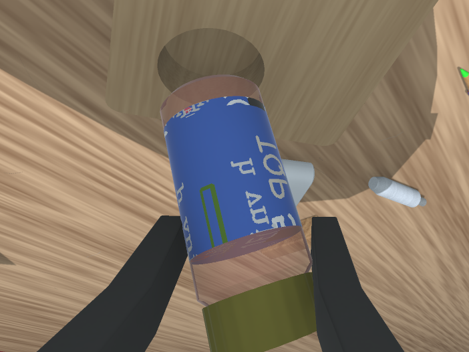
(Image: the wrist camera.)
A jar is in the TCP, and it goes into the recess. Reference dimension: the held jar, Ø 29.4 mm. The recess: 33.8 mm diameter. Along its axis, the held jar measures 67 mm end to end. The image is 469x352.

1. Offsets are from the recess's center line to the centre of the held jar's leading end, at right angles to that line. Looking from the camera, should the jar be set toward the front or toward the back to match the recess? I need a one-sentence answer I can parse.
It should be set toward the back.
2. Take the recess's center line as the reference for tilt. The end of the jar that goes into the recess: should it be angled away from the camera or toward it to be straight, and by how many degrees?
Away from the camera, 15°
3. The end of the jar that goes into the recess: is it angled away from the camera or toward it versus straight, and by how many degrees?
Toward the camera, 15°
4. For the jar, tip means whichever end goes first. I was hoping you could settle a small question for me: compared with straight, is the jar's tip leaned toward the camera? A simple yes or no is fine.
Yes
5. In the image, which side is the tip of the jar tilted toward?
Left
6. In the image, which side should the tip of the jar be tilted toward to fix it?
Right
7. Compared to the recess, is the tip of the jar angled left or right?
Left.
